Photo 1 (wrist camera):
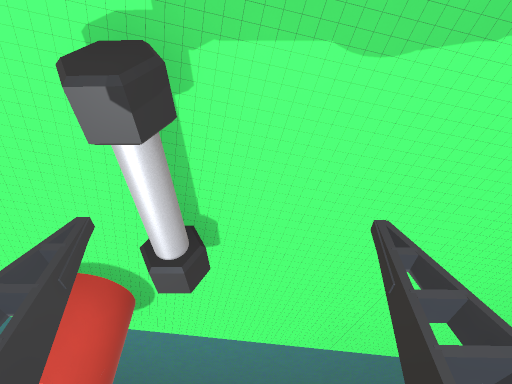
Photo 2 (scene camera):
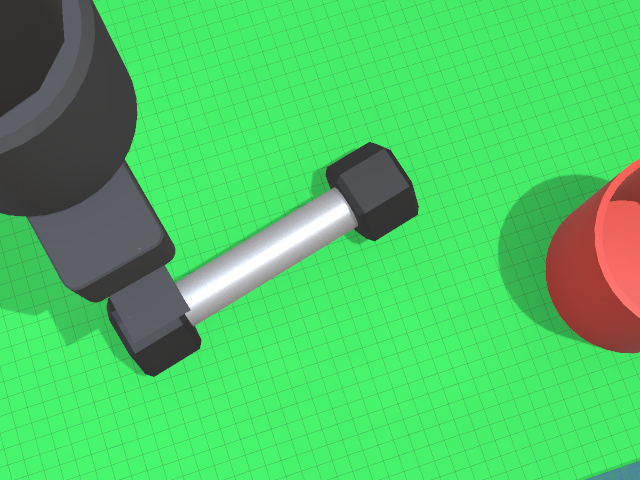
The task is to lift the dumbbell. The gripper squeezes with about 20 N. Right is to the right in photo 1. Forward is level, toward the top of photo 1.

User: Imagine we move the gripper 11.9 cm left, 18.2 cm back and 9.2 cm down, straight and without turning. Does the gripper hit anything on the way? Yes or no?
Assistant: Yes

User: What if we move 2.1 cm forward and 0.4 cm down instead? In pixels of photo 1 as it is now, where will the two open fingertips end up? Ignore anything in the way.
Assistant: (73, 165) and (385, 168)

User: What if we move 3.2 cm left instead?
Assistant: (0, 220) and (277, 223)

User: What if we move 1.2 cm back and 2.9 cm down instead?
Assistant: (126, 188) and (349, 190)

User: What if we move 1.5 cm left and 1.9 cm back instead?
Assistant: (70, 253) and (319, 256)
